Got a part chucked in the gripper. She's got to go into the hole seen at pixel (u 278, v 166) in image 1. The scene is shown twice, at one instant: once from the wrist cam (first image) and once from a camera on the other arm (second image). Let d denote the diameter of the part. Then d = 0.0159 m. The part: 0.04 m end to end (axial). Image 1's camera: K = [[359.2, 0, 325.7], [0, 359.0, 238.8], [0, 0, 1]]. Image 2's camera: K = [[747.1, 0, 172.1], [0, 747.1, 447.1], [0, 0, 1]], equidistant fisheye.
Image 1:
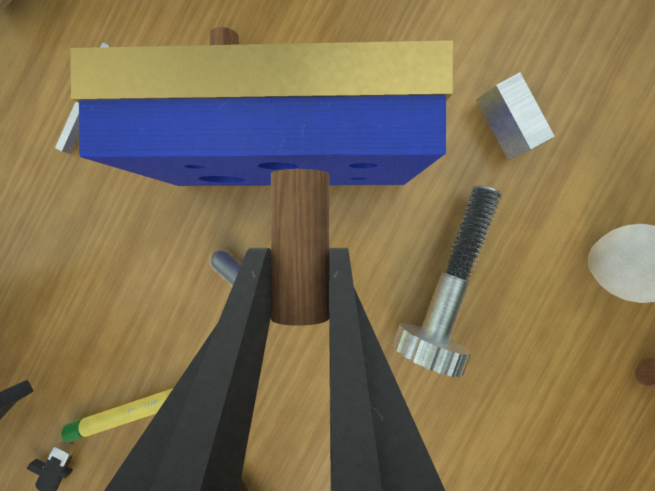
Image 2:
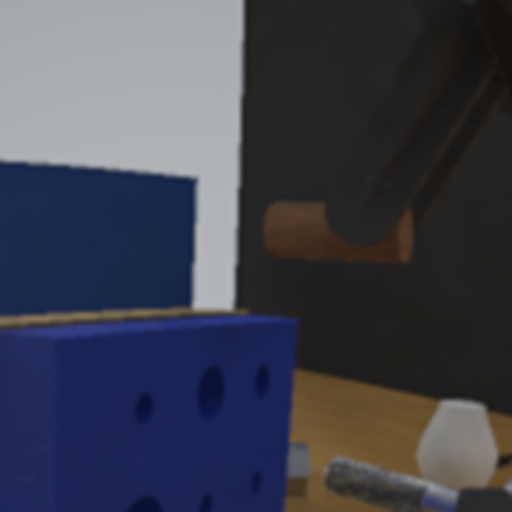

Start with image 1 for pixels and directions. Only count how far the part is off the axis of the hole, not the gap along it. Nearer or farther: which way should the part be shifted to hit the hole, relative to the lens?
Farther

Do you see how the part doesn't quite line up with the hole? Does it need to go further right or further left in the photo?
It needs to go further left.

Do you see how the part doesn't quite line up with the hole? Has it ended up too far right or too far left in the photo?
It's ended up too far right.
